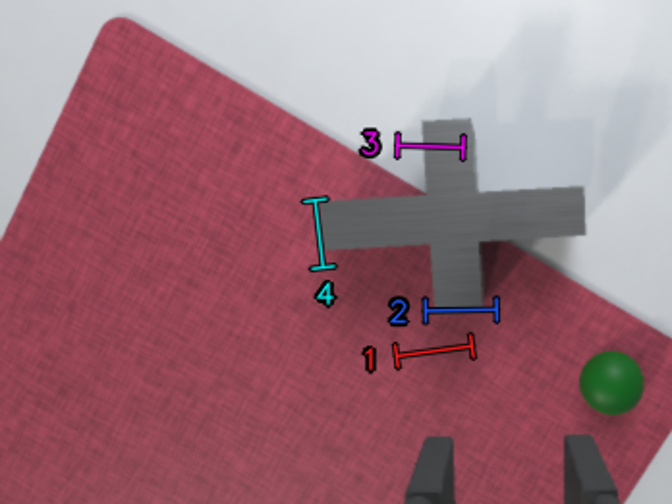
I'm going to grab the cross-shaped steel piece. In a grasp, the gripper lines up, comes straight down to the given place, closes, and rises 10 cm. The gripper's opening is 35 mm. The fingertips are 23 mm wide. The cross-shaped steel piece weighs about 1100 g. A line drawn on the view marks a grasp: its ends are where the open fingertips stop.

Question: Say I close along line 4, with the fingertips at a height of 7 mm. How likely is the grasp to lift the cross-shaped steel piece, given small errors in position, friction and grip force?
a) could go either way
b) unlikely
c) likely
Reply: b
